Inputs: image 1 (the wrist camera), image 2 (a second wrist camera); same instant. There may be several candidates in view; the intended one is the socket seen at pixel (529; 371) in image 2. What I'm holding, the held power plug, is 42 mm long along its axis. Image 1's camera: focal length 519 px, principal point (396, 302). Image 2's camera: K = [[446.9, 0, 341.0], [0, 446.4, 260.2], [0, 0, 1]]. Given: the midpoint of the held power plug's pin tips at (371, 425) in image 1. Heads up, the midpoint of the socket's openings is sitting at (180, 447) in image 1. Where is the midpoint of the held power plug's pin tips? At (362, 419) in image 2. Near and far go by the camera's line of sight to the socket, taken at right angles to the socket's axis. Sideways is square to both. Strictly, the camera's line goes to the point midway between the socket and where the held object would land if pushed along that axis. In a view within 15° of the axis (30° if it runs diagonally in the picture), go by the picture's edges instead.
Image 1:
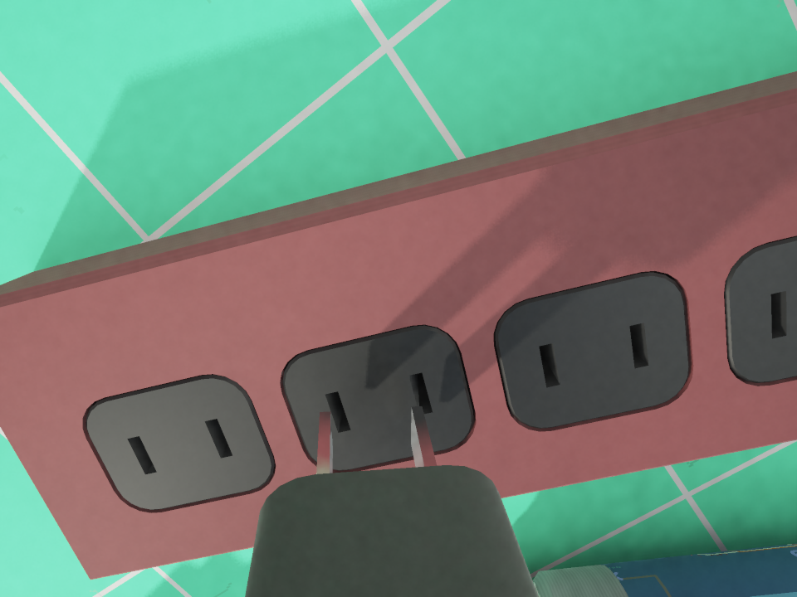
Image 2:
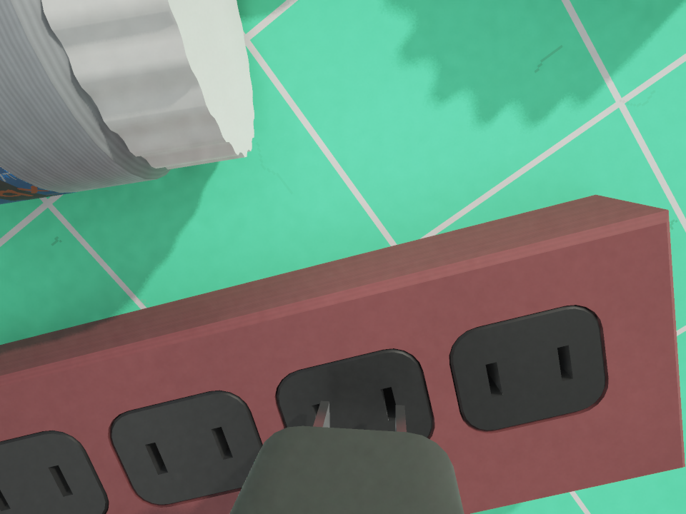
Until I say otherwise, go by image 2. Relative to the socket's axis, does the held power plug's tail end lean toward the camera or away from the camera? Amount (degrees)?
7° toward
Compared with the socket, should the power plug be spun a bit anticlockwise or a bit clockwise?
anticlockwise
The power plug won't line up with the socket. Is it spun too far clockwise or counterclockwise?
It's spun 14° too far clockwise.
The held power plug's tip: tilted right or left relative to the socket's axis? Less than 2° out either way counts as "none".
Right
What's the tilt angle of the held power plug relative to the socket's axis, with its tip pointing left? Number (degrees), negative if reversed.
-4
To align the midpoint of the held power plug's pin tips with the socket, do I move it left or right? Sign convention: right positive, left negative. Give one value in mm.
29.9
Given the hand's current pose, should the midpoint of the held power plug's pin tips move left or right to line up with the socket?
Right
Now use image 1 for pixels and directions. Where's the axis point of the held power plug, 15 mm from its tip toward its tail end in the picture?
(379, 506)
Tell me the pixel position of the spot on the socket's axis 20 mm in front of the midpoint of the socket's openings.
(111, 548)
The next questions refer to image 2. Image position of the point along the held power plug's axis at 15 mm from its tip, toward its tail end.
(356, 475)
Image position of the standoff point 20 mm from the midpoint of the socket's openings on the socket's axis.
(592, 446)
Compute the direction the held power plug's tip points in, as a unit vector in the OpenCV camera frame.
[0.10, -0.17, 0.98]
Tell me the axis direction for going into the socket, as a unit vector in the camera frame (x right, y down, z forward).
[-0.01, -0.26, 0.97]
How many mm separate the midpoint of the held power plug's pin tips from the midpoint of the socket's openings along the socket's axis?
4.0 mm
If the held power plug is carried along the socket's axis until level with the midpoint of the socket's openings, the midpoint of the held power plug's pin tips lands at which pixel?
(361, 405)
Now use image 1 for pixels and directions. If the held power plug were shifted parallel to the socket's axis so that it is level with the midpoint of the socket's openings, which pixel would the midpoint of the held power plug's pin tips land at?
(373, 411)
